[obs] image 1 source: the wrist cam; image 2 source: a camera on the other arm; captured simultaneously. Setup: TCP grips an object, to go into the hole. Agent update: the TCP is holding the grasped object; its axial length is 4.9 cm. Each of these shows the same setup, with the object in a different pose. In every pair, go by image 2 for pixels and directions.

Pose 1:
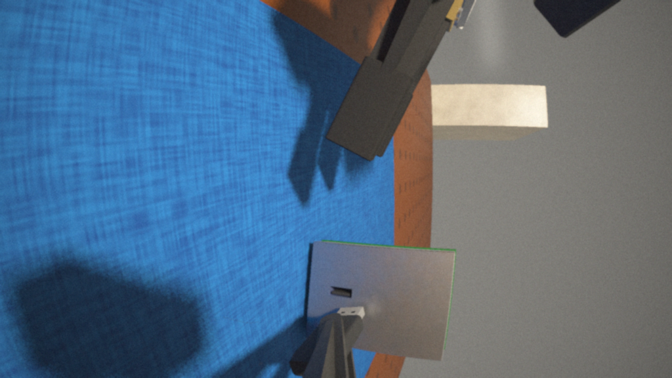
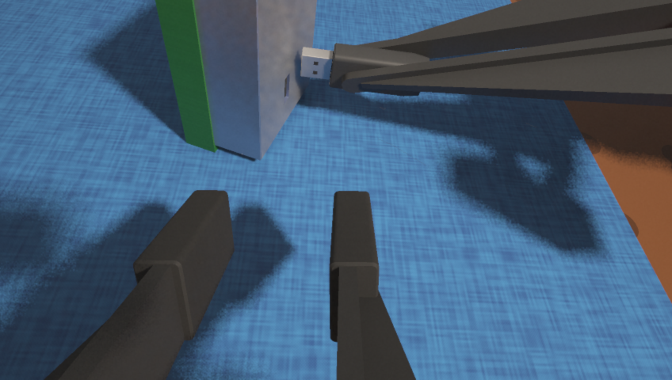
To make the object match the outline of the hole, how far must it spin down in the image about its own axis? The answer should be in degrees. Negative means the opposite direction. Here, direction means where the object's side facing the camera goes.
-13
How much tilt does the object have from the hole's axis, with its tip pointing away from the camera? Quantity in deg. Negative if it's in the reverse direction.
-13
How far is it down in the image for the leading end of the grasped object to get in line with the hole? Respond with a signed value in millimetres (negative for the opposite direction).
11.6
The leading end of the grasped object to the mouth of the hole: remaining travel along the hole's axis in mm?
2.6 mm

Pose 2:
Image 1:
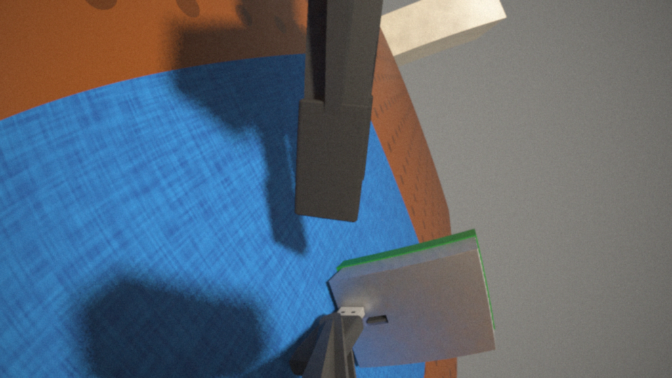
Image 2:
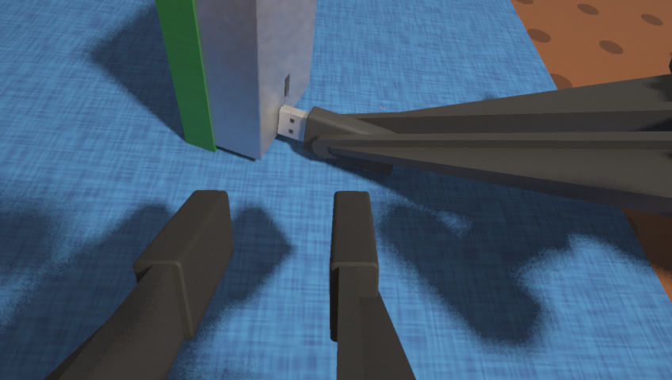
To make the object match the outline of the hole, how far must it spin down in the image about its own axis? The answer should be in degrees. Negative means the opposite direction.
7
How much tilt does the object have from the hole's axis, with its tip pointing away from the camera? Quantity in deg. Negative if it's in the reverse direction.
0
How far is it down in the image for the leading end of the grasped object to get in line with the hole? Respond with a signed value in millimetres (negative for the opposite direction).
-12.3
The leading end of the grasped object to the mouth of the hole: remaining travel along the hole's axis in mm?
0.7 mm

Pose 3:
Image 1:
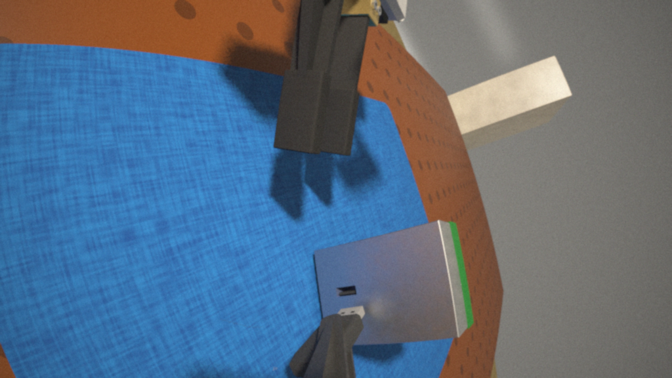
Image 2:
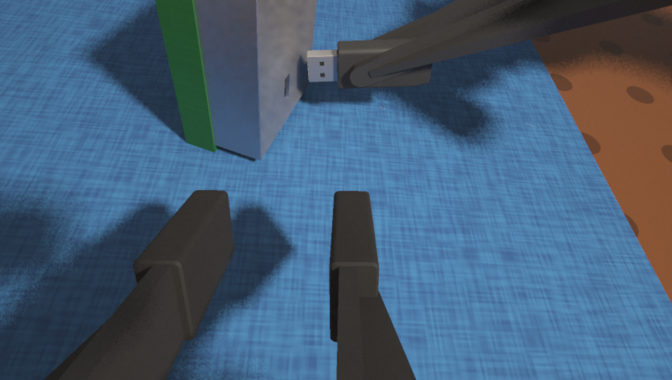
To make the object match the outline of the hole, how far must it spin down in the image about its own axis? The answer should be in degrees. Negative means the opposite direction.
0
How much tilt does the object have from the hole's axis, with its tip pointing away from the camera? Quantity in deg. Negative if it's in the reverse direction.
-11
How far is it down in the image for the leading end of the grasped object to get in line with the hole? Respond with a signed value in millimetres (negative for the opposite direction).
10.8
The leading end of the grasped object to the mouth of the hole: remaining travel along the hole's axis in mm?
4.7 mm

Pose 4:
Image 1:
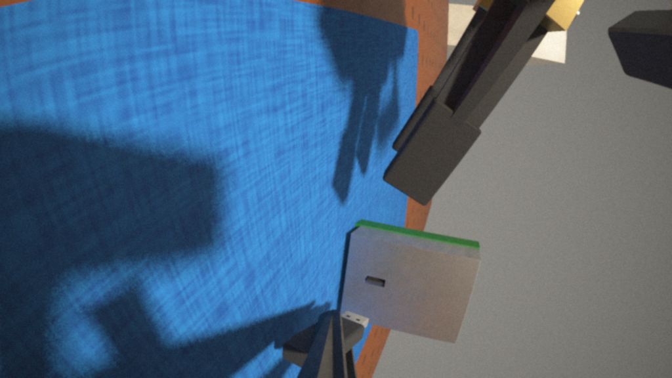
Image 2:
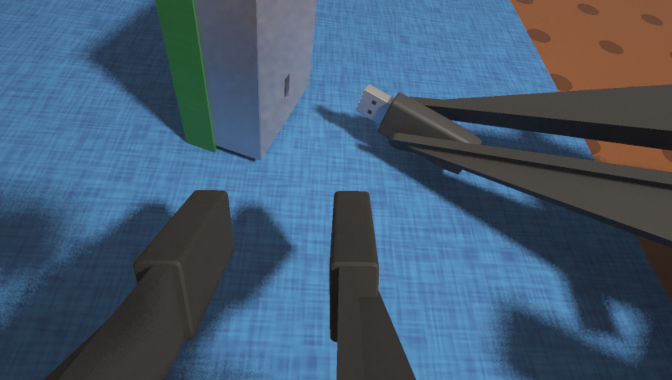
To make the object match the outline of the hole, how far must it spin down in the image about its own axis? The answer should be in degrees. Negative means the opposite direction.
0
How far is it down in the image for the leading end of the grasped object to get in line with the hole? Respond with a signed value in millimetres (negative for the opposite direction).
5.6
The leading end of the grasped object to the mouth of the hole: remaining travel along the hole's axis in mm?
29.1 mm
